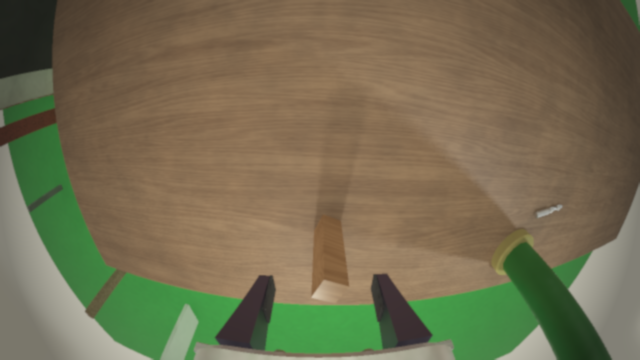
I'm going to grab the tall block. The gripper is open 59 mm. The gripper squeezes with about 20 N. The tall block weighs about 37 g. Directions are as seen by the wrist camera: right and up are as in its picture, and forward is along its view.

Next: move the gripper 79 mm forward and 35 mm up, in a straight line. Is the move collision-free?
Yes.

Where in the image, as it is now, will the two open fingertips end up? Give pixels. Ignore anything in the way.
(289, 210) and (354, 209)

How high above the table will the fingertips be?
49 mm

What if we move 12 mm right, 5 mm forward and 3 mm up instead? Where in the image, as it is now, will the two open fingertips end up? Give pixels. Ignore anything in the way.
(294, 274) and (388, 271)

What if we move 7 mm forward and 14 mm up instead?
(275, 257) and (370, 256)
